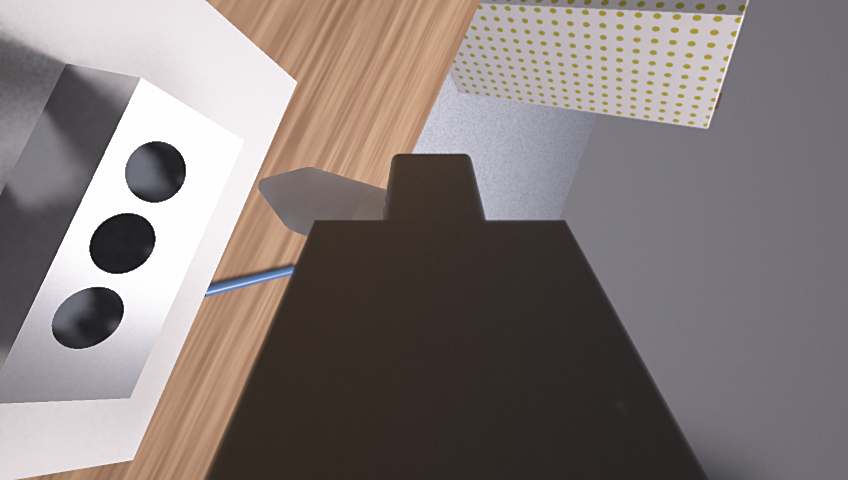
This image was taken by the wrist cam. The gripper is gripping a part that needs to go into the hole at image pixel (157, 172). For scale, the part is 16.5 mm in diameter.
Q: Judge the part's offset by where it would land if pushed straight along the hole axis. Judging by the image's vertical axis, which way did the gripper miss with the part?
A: Up
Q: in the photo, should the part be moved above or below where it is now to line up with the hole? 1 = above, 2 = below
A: 2
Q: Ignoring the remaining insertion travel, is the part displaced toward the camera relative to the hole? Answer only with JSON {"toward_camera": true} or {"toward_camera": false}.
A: {"toward_camera": false}
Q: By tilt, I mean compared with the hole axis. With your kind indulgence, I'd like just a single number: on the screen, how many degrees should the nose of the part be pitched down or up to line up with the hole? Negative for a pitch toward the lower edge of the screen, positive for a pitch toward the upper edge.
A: -2°
